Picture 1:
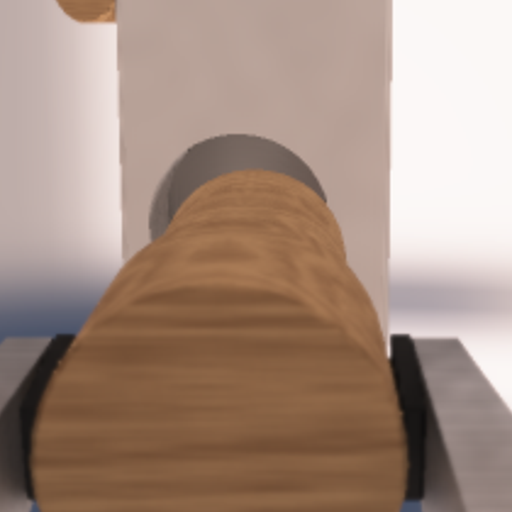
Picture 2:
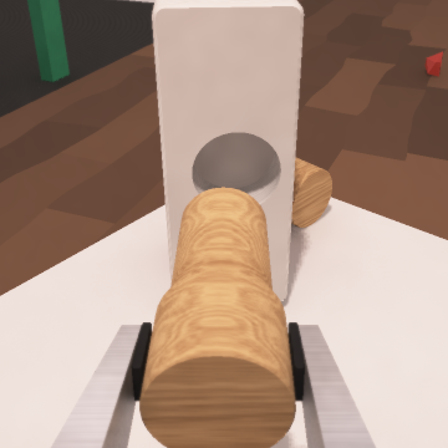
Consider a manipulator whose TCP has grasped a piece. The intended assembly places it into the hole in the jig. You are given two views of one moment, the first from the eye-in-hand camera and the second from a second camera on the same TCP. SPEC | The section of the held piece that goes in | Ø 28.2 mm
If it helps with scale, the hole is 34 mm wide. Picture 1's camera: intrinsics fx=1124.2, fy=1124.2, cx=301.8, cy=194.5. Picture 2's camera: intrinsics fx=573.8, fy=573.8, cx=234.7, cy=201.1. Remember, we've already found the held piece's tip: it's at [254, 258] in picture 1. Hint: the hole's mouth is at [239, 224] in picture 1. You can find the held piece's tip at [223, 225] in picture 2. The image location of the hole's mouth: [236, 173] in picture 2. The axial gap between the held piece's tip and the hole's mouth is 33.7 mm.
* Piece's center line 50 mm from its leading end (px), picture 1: [236, 367]
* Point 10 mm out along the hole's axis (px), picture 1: [231, 235]
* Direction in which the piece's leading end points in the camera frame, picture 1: [0.00, -0.19, 0.98]
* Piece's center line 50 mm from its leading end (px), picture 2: [220, 328]
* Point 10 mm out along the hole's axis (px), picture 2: [238, 186]
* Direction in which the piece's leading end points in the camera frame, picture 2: [0.00, -0.49, 0.87]
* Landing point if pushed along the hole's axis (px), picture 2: [218, 176]
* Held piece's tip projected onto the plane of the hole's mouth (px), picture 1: [275, 218]
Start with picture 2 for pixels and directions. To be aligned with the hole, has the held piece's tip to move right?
Yes
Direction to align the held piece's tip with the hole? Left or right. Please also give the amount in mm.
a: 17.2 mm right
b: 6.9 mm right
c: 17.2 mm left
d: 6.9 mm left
b
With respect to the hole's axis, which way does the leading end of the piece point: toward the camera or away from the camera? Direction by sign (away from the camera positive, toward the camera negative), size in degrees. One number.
2
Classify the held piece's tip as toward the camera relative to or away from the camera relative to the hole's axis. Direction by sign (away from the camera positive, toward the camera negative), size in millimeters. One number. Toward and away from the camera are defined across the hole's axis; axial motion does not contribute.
0.5
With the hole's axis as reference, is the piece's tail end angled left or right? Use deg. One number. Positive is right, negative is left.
-4
